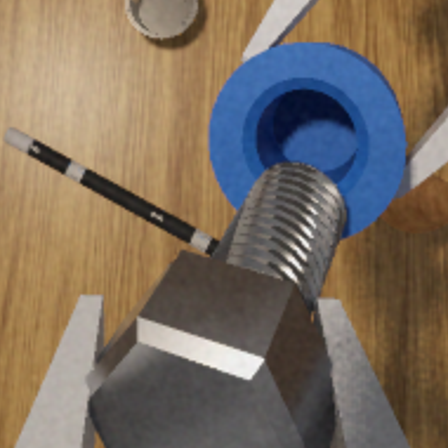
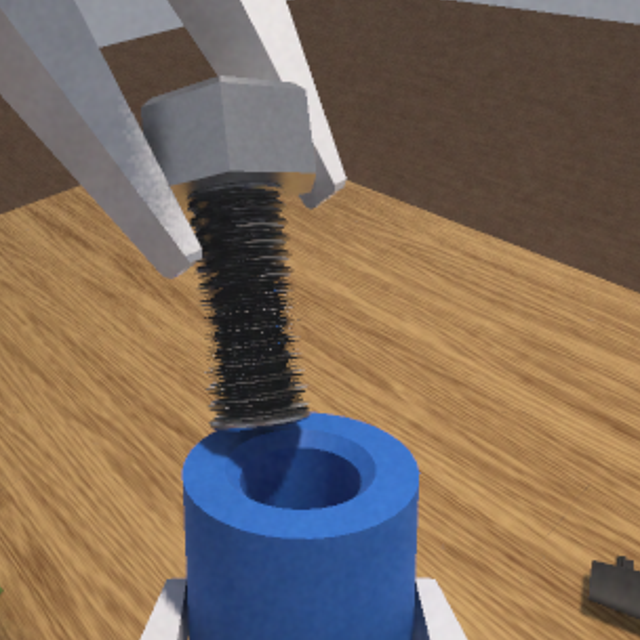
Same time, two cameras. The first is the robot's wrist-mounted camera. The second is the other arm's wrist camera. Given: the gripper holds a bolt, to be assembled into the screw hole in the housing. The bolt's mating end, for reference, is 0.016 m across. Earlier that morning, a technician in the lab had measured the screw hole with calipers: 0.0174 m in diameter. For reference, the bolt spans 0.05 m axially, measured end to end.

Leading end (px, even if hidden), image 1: [299, 203]
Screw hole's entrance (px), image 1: [304, 141]
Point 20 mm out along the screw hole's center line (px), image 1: [291, 158]
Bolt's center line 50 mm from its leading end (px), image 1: [188, 441]
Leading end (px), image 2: [260, 422]
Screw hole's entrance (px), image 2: [300, 465]
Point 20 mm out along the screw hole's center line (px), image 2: [300, 332]
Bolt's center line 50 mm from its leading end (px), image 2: [225, 105]
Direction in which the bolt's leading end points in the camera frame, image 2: [0.11, 0.98, -0.13]
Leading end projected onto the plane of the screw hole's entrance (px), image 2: [260, 439]
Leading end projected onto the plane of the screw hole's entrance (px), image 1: [301, 200]
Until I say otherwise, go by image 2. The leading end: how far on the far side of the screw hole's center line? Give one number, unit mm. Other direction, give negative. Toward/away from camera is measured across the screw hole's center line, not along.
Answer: 7.6
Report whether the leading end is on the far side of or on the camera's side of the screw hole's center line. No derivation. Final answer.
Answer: Far side
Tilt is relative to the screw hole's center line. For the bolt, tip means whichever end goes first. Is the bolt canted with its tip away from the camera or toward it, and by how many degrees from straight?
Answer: Tip toward the camera, 20.6°
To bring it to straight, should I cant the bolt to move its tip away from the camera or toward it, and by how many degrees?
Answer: Tip away from the camera, 20.6°
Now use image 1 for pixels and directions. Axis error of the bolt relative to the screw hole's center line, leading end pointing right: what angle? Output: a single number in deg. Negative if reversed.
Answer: 8.7
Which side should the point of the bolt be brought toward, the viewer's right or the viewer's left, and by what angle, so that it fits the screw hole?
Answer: The viewer's left, 8.7°
